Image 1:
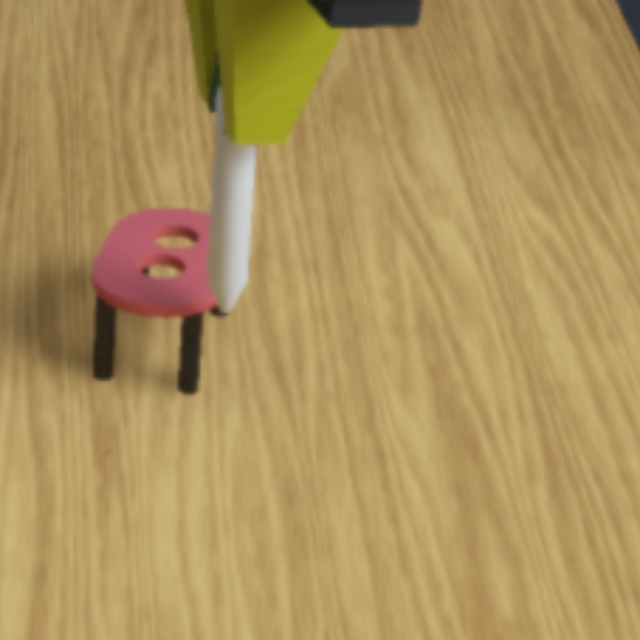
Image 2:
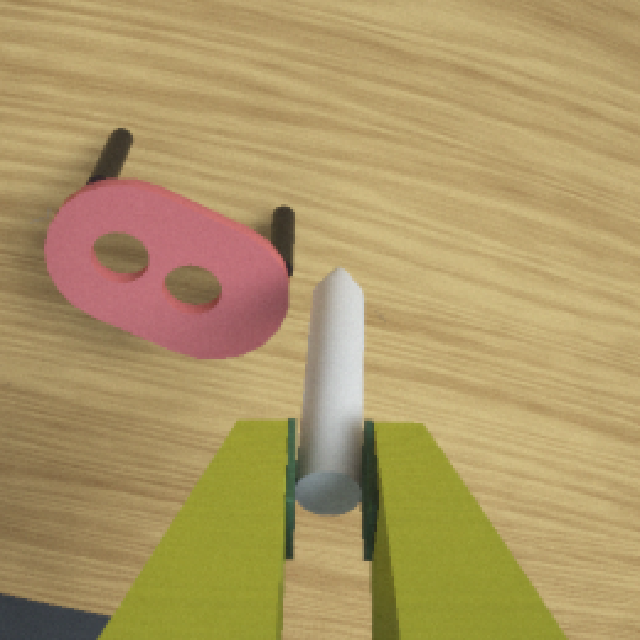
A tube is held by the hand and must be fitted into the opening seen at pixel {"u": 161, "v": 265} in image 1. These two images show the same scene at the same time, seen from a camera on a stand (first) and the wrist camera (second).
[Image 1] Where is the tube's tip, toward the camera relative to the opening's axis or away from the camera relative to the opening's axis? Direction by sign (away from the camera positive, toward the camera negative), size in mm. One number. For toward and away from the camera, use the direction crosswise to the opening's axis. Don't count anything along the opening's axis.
-24
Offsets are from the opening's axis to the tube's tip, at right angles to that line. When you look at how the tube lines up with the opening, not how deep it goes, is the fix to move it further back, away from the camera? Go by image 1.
Yes
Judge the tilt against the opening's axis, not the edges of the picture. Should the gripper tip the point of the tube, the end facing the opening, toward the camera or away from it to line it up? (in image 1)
Away from it
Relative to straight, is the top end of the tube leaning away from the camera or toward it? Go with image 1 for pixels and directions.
It leans 2.3 degrees away from the camera.
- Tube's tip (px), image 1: (225, 310)
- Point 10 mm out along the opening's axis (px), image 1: (163, 228)
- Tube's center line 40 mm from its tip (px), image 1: (234, 148)
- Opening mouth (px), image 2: (191, 290)
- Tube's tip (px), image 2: (338, 272)
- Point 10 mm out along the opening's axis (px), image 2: (185, 321)
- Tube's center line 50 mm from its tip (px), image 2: (329, 473)
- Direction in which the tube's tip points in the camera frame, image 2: [0.09, -0.71, 0.70]
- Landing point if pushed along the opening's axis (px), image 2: (338, 264)
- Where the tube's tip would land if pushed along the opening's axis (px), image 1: (224, 321)
